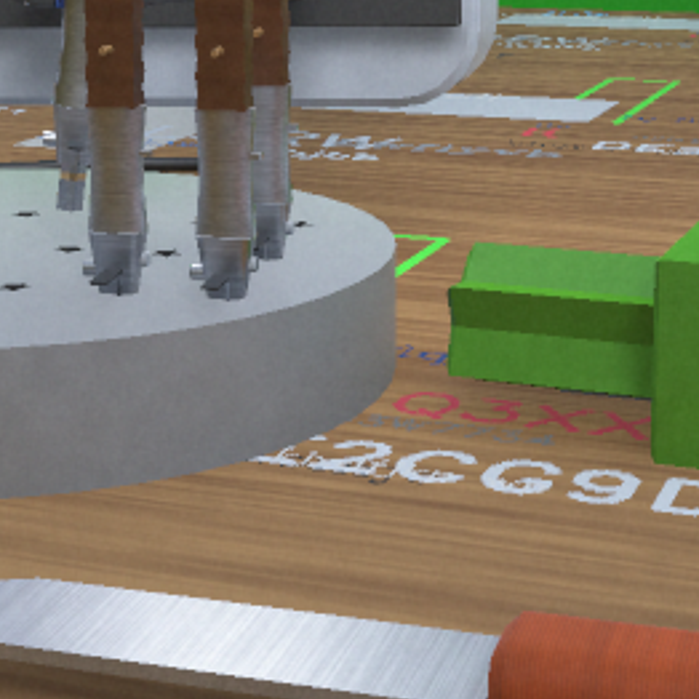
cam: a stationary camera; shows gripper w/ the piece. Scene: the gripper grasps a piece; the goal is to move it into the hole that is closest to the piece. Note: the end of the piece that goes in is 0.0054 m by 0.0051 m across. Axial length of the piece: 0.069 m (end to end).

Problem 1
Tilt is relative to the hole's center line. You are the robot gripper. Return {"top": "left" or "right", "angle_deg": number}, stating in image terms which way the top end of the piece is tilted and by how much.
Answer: {"top": "right", "angle_deg": 7}

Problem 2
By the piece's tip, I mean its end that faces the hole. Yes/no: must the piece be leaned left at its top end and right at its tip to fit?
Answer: yes

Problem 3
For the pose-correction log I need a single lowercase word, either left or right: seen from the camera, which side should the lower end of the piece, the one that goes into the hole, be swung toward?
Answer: right
